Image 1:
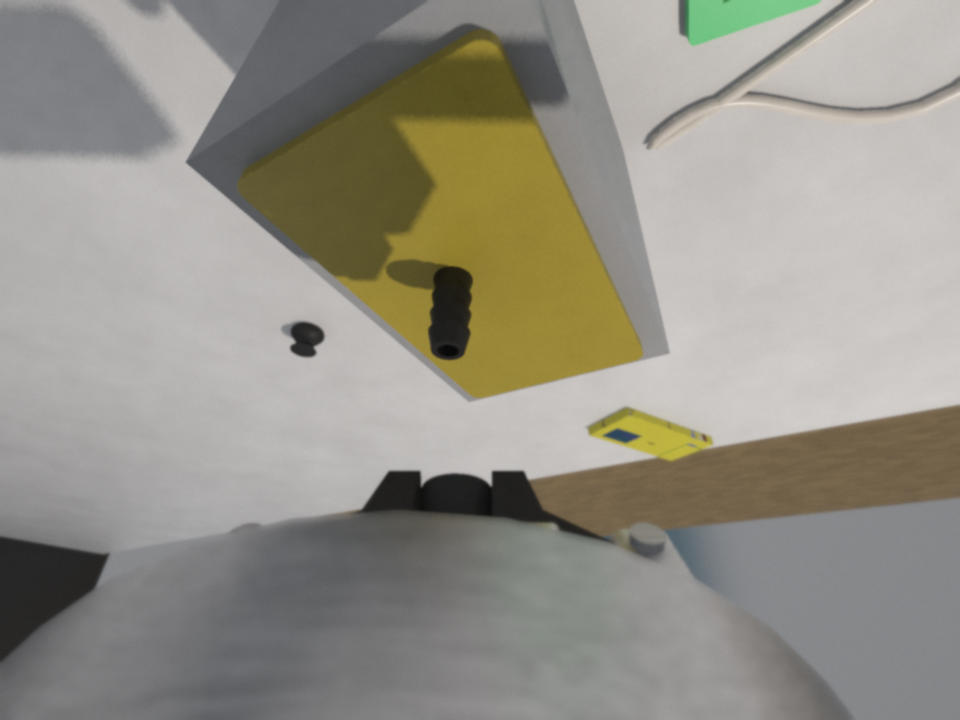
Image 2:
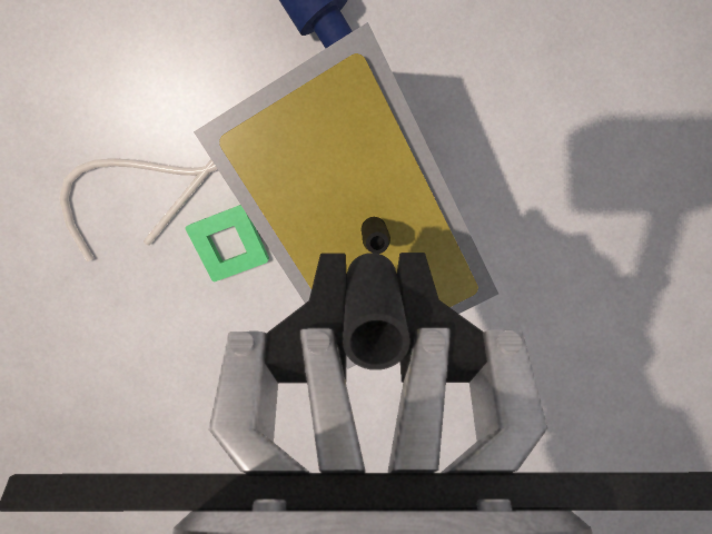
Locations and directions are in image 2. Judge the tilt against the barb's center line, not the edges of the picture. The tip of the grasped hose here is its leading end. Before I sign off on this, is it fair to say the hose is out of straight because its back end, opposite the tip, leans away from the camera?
Yes
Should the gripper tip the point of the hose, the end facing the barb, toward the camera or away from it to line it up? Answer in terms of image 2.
Away from it
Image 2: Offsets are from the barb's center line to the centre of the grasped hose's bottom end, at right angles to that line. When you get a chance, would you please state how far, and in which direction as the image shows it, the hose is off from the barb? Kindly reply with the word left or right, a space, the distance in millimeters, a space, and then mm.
left 3.5 mm
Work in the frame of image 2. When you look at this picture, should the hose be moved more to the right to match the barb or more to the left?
right
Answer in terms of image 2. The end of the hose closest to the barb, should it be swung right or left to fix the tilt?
It should be swung left.
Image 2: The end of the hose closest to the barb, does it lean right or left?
It leans right.
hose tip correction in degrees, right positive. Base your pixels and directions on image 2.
-2
